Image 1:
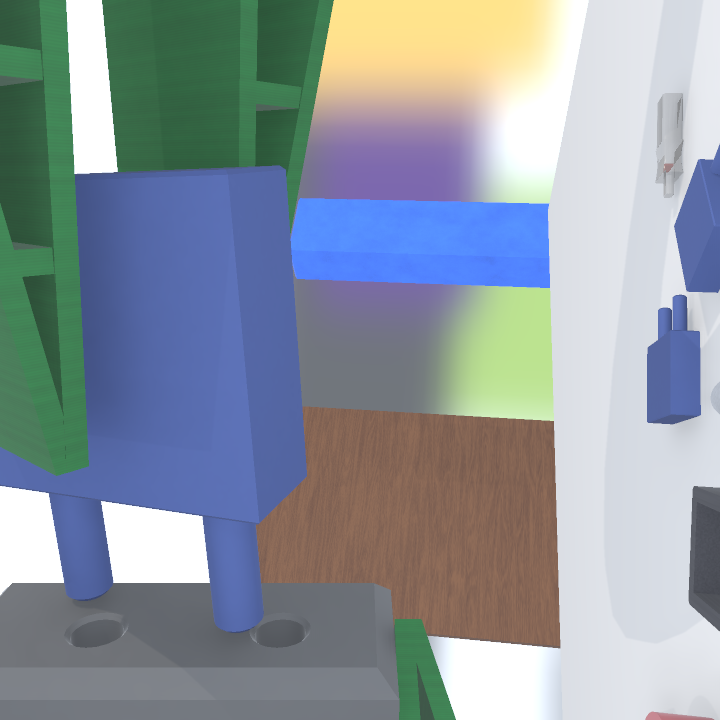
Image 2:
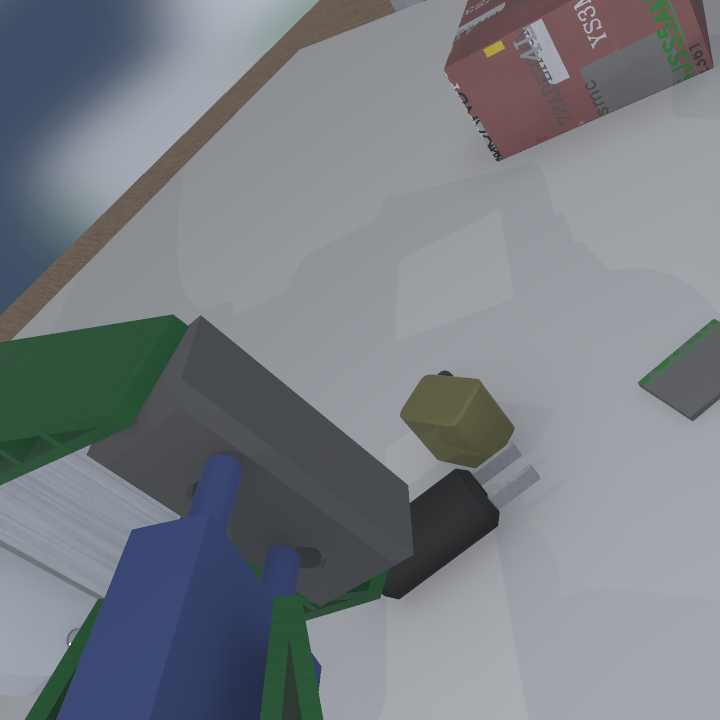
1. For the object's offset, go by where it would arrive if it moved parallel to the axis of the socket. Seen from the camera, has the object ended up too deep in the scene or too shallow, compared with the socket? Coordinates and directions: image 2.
Too shallow

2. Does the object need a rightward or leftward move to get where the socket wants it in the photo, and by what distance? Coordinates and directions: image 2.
Rightward, 0.8 mm

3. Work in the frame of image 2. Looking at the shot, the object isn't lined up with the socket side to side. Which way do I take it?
Right

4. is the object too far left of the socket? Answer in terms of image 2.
yes

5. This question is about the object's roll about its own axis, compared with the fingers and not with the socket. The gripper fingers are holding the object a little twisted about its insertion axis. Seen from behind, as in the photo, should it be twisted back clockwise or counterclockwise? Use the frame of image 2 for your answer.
Clockwise

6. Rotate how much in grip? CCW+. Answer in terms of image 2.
-19°

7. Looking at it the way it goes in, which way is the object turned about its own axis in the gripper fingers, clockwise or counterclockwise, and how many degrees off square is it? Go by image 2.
19° counterclockwise

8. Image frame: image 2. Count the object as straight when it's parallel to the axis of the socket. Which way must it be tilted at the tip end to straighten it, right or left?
left

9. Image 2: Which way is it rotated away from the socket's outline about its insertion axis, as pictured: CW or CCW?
CW

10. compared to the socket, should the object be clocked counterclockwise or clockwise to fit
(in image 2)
counterclockwise
